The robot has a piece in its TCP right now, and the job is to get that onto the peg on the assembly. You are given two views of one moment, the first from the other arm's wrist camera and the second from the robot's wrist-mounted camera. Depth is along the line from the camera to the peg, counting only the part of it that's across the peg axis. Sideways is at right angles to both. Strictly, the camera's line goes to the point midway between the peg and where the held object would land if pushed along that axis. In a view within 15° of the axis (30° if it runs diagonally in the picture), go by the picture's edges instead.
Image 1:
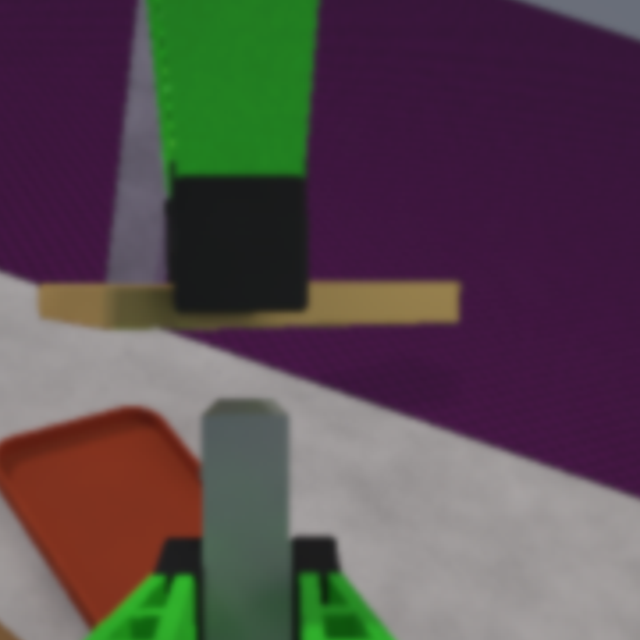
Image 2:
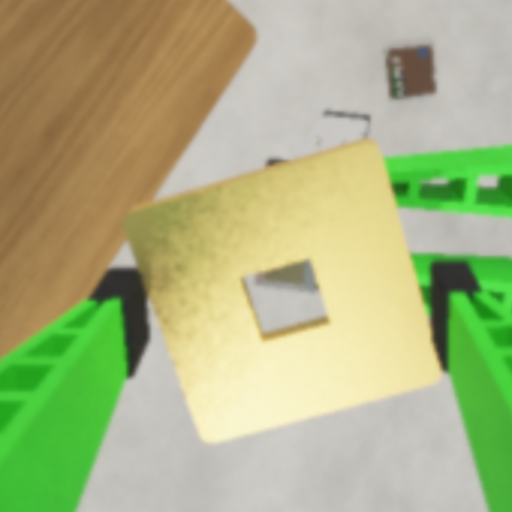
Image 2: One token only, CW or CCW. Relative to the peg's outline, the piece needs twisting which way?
CW
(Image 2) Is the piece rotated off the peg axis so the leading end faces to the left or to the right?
left
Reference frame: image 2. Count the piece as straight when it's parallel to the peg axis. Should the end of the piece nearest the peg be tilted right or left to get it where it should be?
right
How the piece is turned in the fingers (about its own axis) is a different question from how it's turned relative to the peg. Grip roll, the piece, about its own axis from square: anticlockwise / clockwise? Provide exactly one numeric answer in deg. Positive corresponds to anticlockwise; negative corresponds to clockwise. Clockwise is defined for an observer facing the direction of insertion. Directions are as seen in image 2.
+15
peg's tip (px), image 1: (246, 398)
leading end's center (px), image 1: (232, 319)
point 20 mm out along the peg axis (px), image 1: (243, 238)
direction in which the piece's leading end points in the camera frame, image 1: [0.01, 0.97, 0.23]
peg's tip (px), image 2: (285, 264)
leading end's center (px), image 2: (286, 291)
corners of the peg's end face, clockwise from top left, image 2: (267, 242), (306, 247), (303, 285), (264, 280)
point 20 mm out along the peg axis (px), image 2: (267, 303)
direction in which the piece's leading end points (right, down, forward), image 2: [0.01, -0.32, 0.95]
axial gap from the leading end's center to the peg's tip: 9.8 mm
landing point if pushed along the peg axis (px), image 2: (294, 273)
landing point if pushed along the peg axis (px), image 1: (234, 398)
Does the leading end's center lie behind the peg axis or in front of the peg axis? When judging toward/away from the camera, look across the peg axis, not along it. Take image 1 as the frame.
in front
